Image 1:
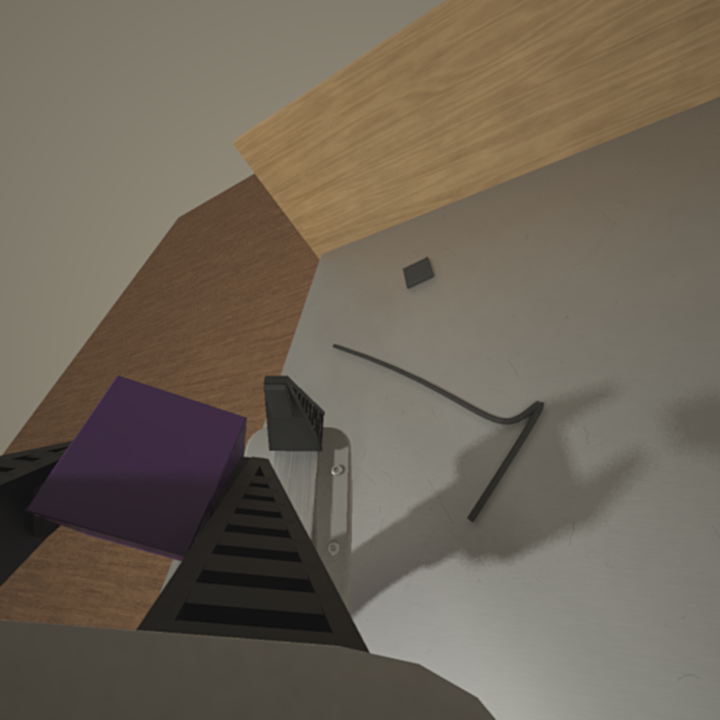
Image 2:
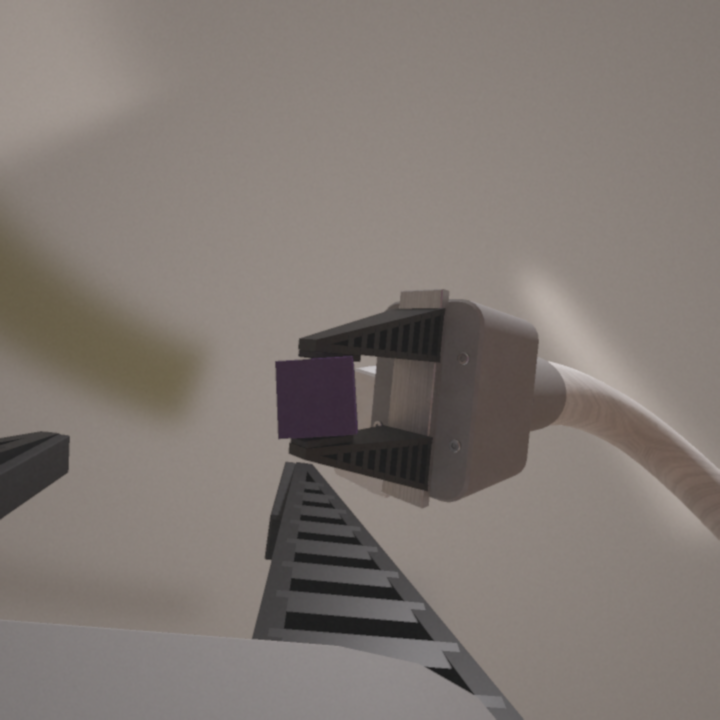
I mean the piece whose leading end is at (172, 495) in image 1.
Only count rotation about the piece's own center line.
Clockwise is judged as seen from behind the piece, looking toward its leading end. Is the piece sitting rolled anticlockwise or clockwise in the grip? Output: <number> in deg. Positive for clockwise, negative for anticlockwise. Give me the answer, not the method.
9

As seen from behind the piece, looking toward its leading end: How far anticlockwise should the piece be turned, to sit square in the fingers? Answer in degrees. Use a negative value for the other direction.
9

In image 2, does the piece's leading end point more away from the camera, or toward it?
Toward
